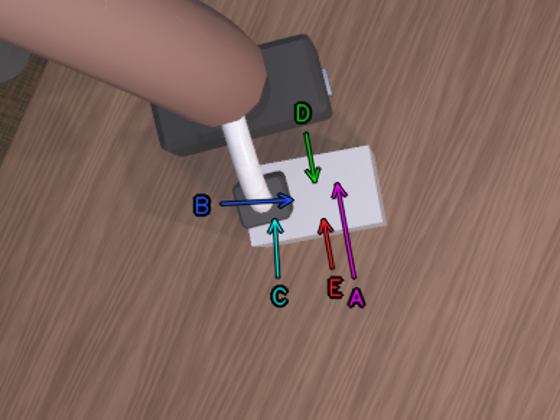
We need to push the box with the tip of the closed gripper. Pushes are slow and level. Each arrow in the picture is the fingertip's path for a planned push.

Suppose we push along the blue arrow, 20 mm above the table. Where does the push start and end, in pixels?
From (221, 203) to (291, 199)

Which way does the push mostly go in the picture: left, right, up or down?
right

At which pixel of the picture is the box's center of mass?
(316, 198)

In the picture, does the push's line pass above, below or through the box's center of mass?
Through it

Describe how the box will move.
It slides along with almost no turn.
